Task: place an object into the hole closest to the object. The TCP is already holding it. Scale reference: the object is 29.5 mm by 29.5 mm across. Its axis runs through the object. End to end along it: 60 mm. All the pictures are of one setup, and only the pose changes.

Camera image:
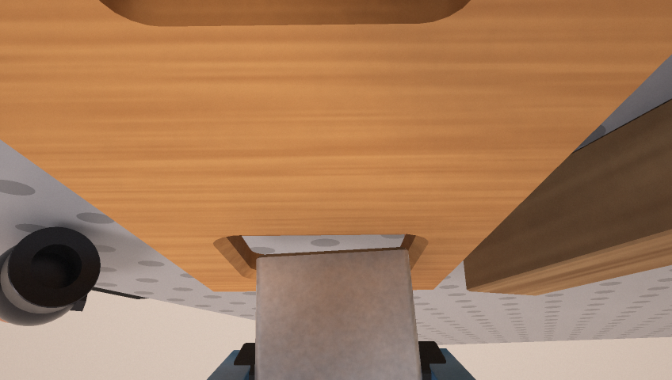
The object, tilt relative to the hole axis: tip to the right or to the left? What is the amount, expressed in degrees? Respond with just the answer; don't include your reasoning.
left, 2°

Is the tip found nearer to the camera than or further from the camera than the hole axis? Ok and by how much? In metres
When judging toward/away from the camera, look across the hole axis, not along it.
further, 0.0021 m

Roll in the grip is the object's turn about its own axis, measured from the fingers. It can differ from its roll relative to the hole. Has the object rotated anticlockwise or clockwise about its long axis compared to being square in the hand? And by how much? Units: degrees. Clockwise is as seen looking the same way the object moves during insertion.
anticlockwise, 1°
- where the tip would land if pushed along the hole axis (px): (334, 263)
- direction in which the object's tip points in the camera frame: [-0.05, -0.92, 0.38]

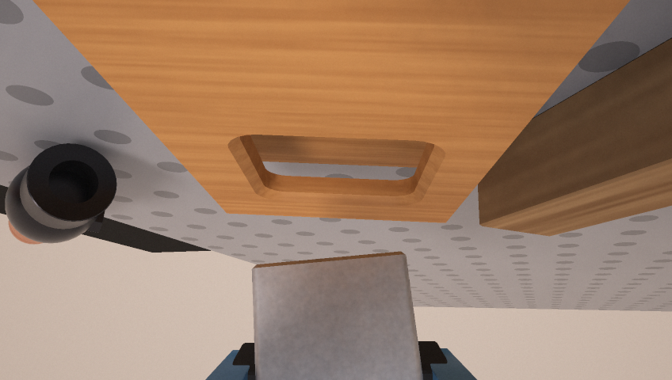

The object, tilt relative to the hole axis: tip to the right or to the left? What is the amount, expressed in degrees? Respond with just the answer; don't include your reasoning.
left, 8°

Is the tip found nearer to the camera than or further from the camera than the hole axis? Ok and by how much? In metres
further, 0.0071 m

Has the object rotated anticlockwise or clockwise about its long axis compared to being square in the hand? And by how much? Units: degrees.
0°
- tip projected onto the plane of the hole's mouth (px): (334, 187)
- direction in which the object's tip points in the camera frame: [-0.09, -0.94, 0.32]

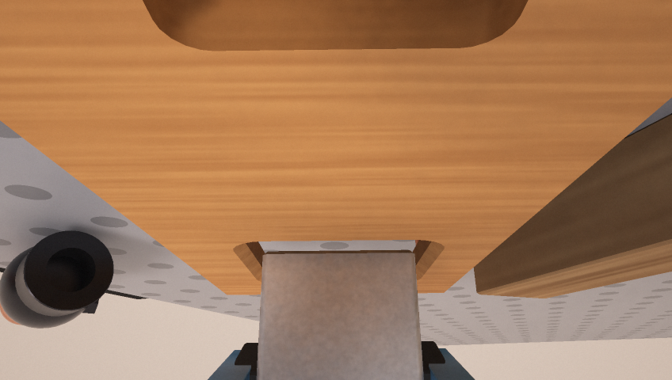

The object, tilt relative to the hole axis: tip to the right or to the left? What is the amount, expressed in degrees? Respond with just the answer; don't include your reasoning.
0°

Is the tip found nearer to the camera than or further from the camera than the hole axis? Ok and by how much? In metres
0.0000 m

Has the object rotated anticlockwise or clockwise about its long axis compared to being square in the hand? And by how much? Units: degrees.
0°
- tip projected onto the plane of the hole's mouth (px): (338, 266)
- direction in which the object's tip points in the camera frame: [-0.01, -0.93, 0.38]

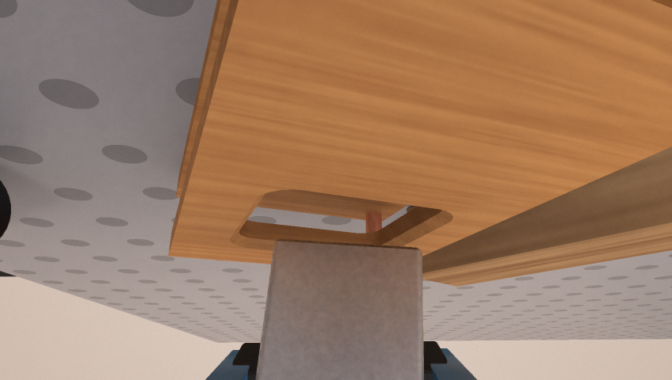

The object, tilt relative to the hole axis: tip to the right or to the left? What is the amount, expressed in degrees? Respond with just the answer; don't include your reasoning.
right, 4°

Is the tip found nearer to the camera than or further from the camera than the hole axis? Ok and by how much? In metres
further, 0.0048 m

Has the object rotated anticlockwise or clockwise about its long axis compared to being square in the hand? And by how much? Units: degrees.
0°
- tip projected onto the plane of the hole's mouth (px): (346, 237)
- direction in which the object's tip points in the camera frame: [0.07, -0.89, 0.45]

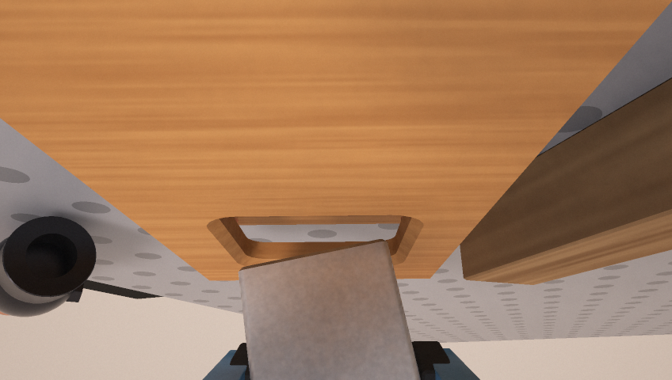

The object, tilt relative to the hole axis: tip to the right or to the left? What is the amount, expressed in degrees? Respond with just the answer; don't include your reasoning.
left, 10°

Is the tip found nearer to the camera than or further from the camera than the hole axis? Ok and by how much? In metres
further, 0.0040 m

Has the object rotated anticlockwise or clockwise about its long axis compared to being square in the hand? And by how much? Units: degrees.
anticlockwise, 3°
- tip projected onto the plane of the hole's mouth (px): (319, 251)
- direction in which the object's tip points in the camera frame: [-0.19, -0.91, 0.38]

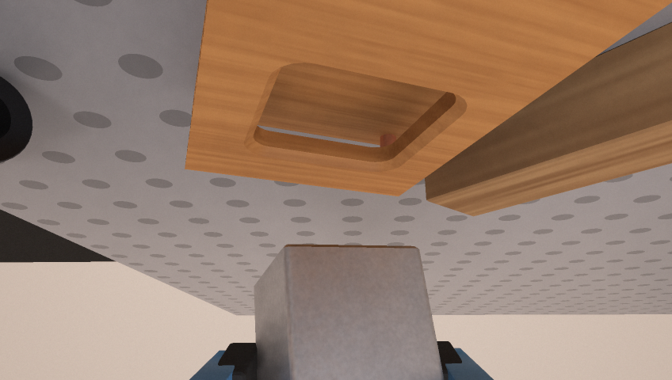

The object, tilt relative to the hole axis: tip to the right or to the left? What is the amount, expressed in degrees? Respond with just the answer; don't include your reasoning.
left, 6°

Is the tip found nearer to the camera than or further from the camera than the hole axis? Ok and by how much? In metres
further, 0.0120 m

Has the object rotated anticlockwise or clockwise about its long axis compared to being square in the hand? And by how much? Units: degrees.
clockwise, 21°
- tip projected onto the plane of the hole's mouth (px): (331, 152)
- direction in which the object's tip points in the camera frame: [-0.11, -0.90, 0.42]

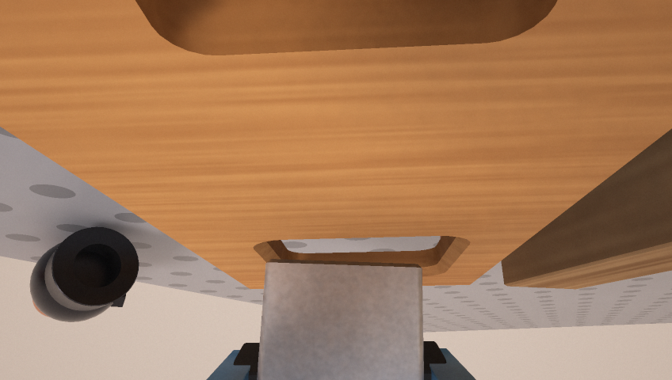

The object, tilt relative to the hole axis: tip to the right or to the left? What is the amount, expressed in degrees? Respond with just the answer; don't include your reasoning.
right, 3°

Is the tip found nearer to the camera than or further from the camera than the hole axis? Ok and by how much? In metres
further, 0.0004 m

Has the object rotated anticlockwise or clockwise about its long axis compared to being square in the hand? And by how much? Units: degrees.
0°
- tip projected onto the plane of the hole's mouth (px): (343, 262)
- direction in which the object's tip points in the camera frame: [0.04, -0.96, 0.28]

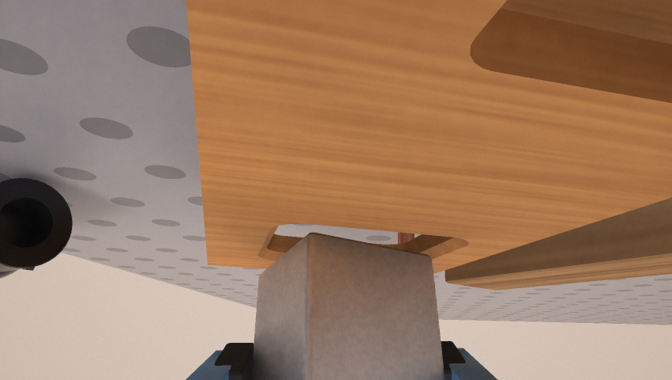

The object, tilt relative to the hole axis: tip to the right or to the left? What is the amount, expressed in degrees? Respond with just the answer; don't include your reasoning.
left, 2°

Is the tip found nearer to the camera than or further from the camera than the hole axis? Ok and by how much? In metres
further, 0.0006 m

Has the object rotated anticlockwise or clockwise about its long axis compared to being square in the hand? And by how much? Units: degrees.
clockwise, 28°
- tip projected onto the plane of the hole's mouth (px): (341, 251)
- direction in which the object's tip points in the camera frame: [0.00, -0.88, 0.47]
